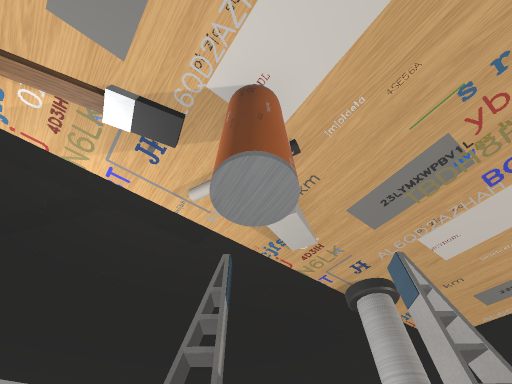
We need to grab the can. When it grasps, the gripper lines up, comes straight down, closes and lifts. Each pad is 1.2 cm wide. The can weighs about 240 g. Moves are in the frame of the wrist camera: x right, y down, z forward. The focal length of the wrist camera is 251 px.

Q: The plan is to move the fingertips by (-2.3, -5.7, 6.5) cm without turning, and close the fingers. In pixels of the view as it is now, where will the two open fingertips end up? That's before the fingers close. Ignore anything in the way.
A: (207, 154) and (307, 153)

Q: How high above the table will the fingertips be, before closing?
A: 9.4 cm

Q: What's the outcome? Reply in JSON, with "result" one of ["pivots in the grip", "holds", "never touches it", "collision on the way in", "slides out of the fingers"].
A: {"result": "holds"}

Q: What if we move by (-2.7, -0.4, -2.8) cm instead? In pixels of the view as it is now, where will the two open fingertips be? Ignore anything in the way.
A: (141, 275) and (354, 272)

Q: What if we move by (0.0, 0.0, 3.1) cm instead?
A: (237, 246) and (361, 245)
